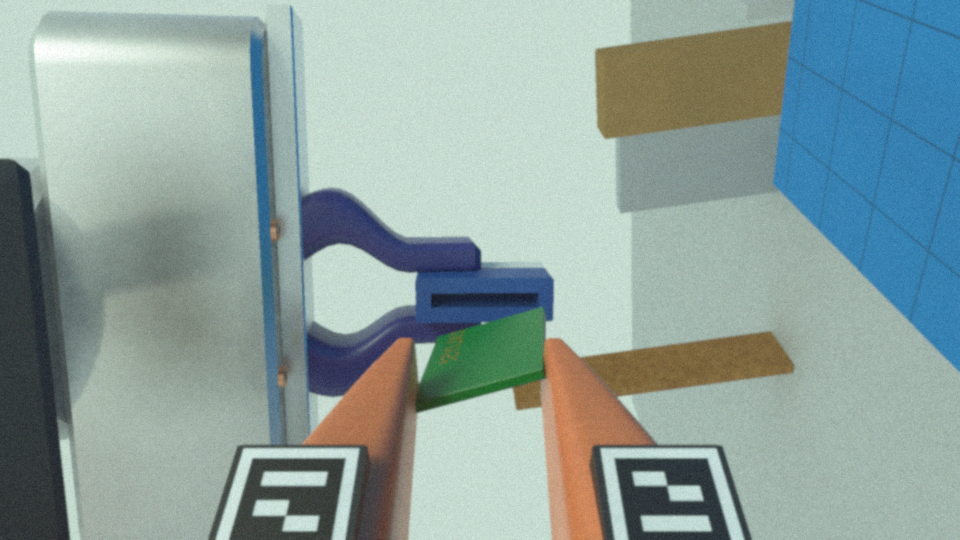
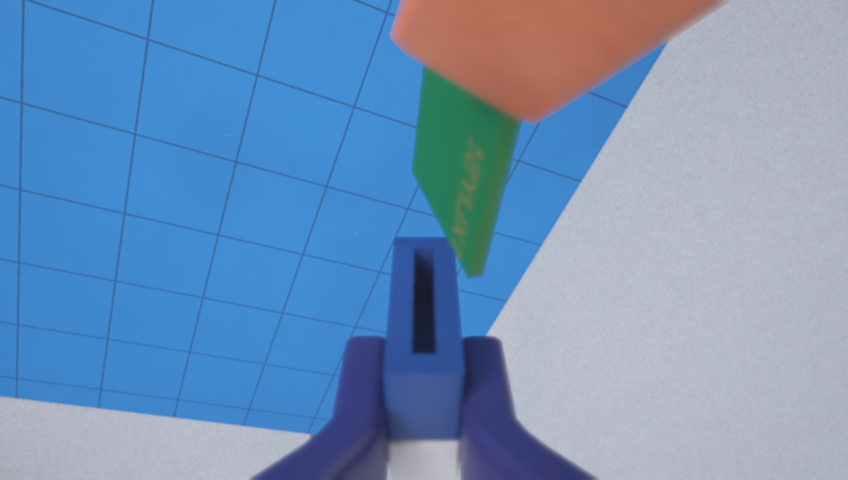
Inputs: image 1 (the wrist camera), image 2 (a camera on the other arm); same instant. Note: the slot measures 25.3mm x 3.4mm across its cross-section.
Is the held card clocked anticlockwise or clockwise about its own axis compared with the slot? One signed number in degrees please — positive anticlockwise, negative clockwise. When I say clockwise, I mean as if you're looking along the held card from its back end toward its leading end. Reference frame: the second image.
+18.7
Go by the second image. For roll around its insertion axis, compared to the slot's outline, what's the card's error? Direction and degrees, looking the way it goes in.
Counterclockwise 18.7°
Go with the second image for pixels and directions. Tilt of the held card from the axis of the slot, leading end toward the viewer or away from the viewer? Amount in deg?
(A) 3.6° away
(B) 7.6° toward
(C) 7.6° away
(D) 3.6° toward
C
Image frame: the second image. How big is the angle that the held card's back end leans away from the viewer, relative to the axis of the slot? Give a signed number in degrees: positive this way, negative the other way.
-7.6
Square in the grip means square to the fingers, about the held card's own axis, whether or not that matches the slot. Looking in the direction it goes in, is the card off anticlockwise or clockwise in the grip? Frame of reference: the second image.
anticlockwise
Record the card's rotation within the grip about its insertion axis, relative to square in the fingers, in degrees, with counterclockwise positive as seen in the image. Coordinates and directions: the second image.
+18.6°
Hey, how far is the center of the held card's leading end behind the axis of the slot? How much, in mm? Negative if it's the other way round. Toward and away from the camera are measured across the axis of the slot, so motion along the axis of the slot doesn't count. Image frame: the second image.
+1
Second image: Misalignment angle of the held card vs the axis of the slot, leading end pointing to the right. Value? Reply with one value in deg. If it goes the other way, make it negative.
-6.2
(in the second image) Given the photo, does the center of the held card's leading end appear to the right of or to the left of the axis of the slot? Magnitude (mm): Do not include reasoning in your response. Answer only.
3 mm right
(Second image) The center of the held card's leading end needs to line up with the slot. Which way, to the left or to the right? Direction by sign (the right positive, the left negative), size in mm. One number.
-3
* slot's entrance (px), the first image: [484, 300]
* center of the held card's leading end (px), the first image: [491, 326]
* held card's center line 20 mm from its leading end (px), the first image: [483, 363]
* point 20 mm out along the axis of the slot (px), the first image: [490, 321]
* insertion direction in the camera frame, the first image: [-0.05, -0.17, 0.98]
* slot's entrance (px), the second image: [424, 294]
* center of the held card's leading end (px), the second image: [443, 219]
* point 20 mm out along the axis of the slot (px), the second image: [424, 178]
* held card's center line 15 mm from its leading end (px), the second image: [459, 126]
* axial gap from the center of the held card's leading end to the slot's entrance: 13 mm
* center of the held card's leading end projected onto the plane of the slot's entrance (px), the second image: [441, 291]
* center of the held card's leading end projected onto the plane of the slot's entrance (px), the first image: [487, 311]
